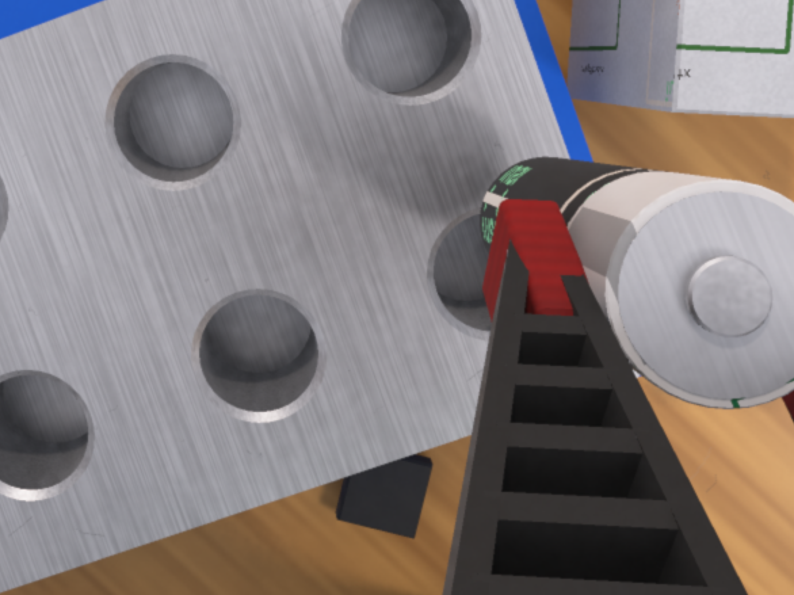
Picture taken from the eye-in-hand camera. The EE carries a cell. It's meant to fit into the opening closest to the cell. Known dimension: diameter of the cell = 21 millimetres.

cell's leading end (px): [546, 222]
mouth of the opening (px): [496, 273]
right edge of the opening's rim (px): [558, 274]
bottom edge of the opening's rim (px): [495, 333]
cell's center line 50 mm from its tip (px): [651, 264]
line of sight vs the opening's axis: 18°
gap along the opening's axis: 15.1 mm
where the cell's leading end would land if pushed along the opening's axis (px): [521, 207]
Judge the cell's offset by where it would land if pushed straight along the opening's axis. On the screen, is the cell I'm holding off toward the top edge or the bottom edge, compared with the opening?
top
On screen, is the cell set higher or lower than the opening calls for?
higher
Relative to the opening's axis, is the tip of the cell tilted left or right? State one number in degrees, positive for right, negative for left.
+3
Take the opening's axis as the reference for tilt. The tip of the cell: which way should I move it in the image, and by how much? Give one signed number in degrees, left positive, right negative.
3°
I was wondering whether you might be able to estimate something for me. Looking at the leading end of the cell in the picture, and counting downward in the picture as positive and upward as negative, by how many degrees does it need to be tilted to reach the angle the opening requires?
-4°
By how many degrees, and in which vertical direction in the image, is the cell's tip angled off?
4° down
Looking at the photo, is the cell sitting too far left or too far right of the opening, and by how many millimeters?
Too far right, 4.1 mm
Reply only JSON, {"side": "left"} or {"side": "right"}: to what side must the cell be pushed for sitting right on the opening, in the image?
{"side": "left"}
